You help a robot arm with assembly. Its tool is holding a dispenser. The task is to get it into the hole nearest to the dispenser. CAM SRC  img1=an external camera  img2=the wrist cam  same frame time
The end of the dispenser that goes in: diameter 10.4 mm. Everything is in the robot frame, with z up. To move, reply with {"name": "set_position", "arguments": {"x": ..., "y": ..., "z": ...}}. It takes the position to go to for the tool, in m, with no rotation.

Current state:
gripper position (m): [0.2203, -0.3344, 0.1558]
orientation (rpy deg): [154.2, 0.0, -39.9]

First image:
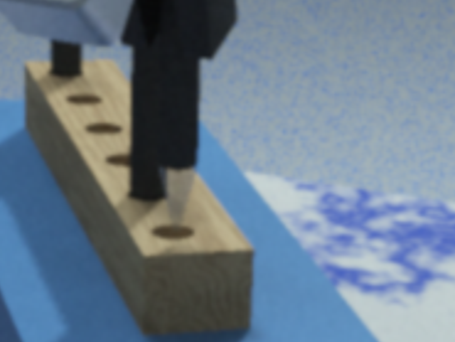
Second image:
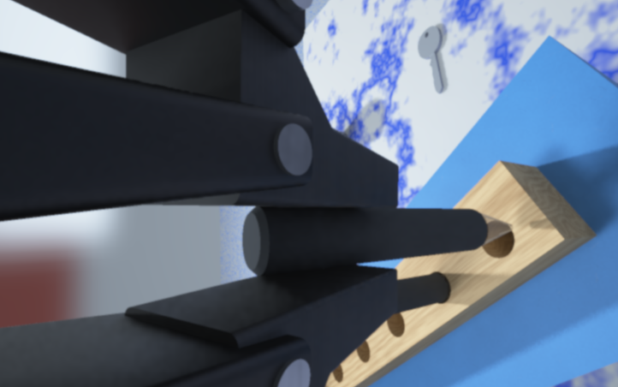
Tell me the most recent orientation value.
[154.2, 0.0, -39.9]
